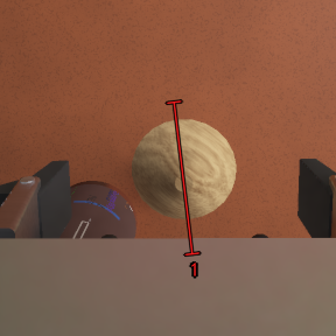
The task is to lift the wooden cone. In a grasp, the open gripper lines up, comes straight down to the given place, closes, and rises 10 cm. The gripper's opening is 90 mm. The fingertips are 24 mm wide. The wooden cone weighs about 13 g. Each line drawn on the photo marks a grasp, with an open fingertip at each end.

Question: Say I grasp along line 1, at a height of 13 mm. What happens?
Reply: It slips out of the fingers as they lift.
